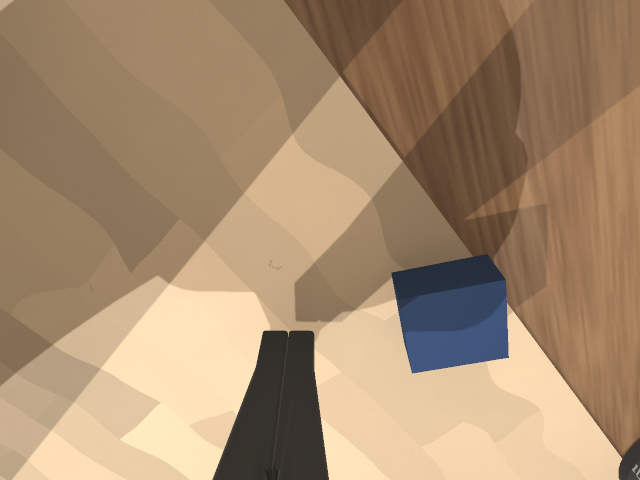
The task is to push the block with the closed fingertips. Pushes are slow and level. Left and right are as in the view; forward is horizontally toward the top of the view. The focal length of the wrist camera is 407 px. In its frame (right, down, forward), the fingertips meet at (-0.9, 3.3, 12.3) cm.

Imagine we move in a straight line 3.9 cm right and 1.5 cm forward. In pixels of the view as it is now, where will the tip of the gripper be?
(424, 310)

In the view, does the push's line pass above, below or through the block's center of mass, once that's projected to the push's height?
Above it

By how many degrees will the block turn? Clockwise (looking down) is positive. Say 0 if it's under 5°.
14
